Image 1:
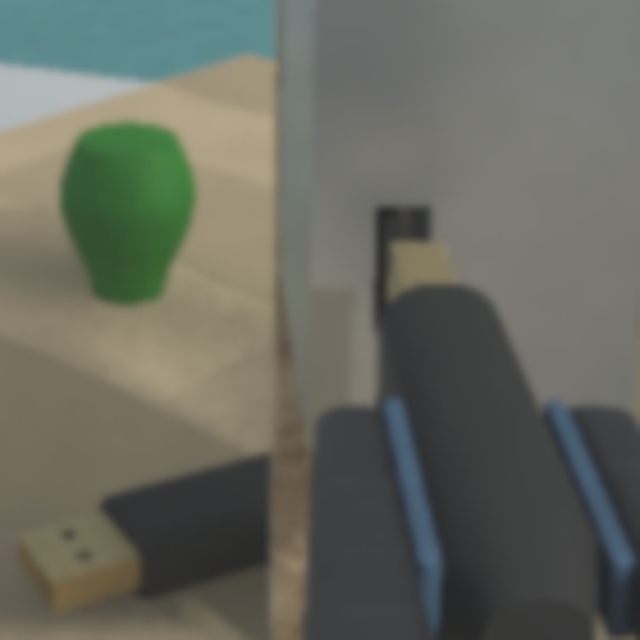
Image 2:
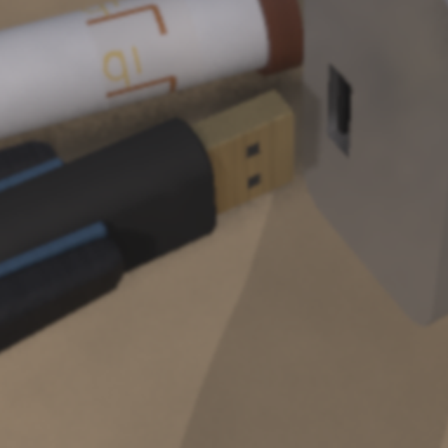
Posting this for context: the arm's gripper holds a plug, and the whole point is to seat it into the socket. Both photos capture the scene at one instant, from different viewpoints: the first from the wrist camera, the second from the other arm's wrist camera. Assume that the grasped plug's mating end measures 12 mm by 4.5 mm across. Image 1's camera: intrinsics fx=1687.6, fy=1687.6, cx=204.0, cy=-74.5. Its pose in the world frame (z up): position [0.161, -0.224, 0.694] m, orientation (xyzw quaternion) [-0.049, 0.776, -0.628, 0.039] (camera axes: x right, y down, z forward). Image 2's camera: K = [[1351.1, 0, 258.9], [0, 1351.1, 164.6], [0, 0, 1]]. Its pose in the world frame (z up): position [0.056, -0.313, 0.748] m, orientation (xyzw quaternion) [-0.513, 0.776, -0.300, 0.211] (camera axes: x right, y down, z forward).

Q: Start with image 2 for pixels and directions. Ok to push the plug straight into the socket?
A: Yes. It's lined up and straight, so guide it straight in.
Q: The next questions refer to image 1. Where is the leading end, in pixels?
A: x=415, y=308
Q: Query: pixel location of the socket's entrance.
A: x=402, y=271
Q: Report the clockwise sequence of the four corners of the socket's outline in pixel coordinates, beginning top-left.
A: x=375, y=204, x=432, y=204, x=428, y=336, x=372, y=337
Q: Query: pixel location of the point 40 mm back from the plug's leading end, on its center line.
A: x=506, y=590
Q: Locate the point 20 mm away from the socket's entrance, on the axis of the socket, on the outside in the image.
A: x=436, y=377
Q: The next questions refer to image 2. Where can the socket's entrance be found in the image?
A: x=339, y=111
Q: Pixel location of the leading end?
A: x=285, y=135
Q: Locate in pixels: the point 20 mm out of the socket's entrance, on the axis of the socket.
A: x=195, y=175
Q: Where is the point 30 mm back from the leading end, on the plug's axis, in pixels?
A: x=56, y=236
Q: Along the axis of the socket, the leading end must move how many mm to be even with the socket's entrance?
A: 7.8 mm
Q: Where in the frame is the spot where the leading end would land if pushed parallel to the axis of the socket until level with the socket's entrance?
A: x=339, y=111
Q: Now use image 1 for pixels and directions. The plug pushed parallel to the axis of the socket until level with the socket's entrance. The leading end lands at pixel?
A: x=402, y=271
